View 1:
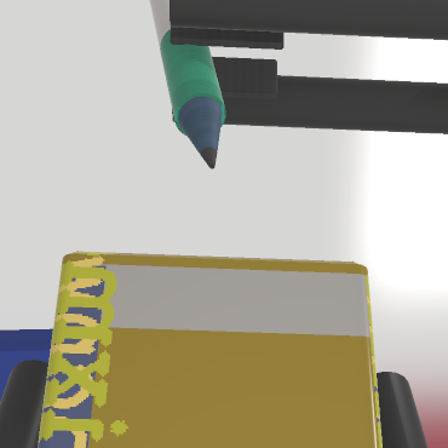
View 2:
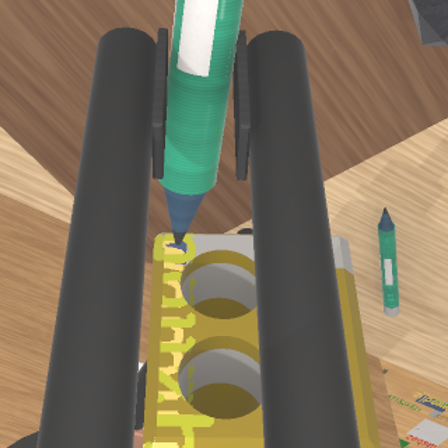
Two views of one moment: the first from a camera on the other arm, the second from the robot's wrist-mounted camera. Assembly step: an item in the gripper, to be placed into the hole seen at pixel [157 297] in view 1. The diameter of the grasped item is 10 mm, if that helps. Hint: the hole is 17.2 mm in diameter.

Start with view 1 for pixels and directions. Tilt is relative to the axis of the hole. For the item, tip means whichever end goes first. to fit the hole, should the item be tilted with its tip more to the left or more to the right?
left
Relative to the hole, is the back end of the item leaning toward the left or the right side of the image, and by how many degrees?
Toward the left side, 10.0 degrees
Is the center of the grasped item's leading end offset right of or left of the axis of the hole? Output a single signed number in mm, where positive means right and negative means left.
8.7
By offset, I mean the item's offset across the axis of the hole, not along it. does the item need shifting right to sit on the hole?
no
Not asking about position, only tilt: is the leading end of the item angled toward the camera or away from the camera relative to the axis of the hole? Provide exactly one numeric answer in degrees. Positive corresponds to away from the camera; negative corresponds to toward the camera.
-5.8
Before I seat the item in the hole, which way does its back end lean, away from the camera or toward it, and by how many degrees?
Away from the camera, by 5.8 degrees.
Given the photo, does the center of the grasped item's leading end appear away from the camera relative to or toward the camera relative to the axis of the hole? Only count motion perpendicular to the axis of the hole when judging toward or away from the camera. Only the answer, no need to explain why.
Toward
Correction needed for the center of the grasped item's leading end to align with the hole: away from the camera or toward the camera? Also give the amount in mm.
Away, 9.2 mm
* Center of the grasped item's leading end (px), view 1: [212, 166]
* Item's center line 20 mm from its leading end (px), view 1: [196, 98]
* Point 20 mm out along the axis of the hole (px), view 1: [163, 211]
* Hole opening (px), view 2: [222, 283]
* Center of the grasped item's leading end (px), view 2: [177, 243]
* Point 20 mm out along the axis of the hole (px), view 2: [226, 216]
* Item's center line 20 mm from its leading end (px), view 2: [190, 149]
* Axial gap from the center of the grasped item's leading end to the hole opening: 23.0 mm
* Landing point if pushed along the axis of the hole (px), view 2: [177, 320]
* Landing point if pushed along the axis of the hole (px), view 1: [209, 268]
